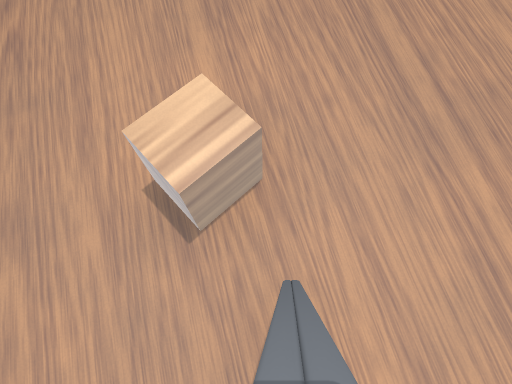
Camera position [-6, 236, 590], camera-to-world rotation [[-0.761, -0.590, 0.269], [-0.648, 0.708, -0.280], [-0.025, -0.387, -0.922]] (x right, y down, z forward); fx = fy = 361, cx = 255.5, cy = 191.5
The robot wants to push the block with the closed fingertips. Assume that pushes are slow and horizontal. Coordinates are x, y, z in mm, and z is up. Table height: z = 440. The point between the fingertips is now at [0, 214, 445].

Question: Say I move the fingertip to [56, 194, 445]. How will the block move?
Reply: It slides, and turns counterclockwise by about 20° (seen from above).

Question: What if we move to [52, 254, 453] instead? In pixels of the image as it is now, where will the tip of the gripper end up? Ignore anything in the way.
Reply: [118, 276]

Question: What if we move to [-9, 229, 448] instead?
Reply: [284, 332]

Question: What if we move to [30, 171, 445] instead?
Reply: [297, 165]

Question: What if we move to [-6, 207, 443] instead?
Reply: [313, 282]
